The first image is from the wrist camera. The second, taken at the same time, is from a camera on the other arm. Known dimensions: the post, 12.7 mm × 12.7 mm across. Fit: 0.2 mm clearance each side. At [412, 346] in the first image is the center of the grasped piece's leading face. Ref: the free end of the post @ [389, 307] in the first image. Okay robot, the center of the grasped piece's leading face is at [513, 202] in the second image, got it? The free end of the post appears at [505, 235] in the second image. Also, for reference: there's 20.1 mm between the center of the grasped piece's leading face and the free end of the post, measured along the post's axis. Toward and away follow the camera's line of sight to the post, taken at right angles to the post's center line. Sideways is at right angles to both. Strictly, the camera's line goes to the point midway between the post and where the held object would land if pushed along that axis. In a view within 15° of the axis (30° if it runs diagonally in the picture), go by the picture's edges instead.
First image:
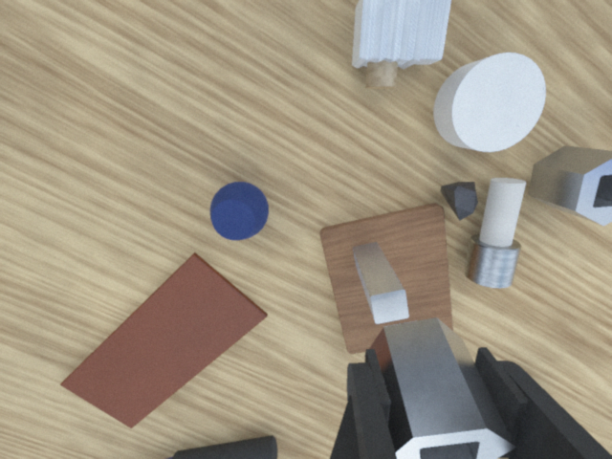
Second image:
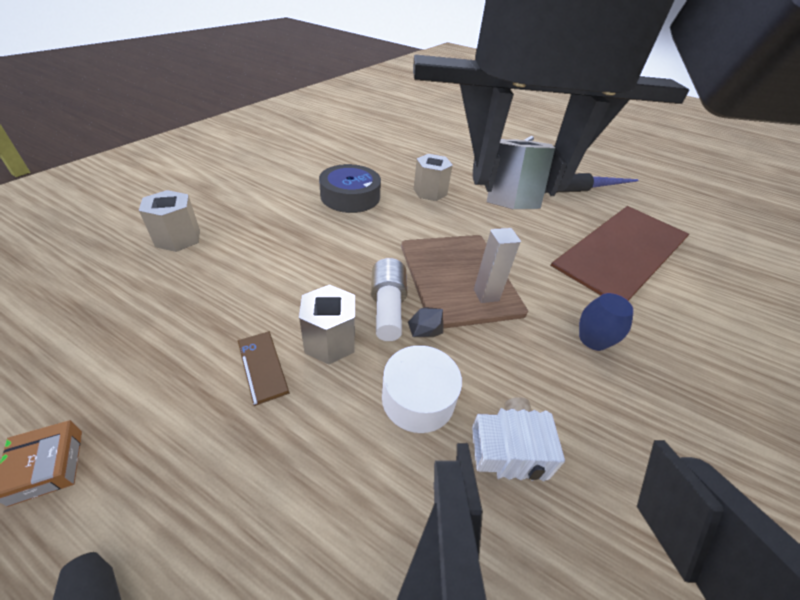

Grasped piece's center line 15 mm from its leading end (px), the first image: [429, 397]
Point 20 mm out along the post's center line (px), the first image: [407, 345]
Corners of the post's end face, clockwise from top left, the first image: [370, 296], [405, 289], [409, 317], [375, 324]
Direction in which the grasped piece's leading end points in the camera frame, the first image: [-0.02, -0.59, 0.81]
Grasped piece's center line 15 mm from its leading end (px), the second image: [519, 171]
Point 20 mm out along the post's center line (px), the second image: [516, 202]
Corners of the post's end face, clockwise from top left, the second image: [490, 229], [511, 228], [521, 241], [499, 243]
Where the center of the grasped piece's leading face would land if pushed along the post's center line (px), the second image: [502, 235]
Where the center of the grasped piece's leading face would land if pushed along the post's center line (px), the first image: [393, 307]
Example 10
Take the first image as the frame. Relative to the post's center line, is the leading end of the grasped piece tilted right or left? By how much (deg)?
6 deg right
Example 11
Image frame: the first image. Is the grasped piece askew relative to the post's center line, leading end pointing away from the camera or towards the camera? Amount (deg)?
15 deg towards
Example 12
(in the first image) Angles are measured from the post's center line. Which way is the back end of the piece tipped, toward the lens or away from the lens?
Away from the lens
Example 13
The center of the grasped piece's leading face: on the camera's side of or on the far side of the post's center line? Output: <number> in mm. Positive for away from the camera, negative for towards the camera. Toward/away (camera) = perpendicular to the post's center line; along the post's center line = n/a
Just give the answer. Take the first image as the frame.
0.9
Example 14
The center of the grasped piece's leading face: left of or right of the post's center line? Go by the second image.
Left
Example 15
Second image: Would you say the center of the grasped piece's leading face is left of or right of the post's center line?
Left
